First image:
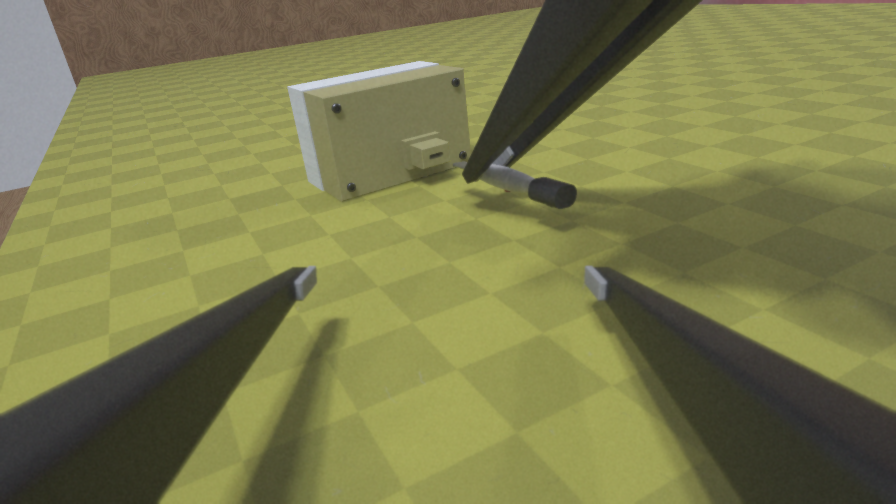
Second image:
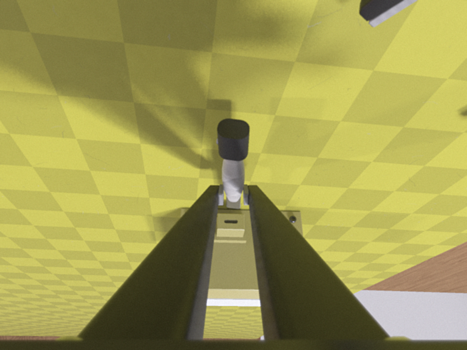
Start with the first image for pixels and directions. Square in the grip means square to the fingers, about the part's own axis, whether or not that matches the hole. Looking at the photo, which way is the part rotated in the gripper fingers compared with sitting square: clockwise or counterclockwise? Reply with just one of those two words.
clockwise
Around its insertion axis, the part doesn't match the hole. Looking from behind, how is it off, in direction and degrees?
Clockwise by 8°
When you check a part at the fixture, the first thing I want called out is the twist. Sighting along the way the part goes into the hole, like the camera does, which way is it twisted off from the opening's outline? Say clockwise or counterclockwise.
clockwise
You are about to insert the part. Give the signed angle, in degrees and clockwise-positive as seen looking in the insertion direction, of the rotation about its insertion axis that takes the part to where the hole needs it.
-8°
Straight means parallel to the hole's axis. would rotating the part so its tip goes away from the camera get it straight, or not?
yes
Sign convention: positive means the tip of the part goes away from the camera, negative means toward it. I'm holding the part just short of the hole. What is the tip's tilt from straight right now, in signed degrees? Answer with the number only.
-3
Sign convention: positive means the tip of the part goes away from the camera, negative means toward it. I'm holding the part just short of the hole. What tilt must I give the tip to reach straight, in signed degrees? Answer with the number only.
3
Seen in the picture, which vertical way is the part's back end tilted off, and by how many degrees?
Up, 2°
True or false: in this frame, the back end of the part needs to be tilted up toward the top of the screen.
False
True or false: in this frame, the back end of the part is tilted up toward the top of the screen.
True
